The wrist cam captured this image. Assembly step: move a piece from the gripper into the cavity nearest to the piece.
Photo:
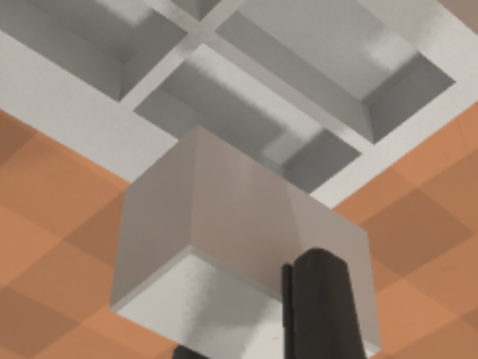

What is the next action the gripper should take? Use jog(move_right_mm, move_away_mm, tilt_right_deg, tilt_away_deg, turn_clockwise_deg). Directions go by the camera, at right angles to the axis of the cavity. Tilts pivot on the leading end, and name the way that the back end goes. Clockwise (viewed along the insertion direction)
jog(0.2, 0.1, 0, 0, 0)
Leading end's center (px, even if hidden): x=249, y=207
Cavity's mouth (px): x=250, y=133
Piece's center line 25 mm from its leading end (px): x=249, y=324
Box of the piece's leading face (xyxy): [132, 125, 360, 276]
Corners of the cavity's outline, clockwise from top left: x=131, y=111, x=202, y=42, x=362, y=153, x=290, y=208
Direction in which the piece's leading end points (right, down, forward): [-0.03, -0.71, 0.70]
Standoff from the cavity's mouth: 19.7 mm
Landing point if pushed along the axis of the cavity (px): x=249, y=132
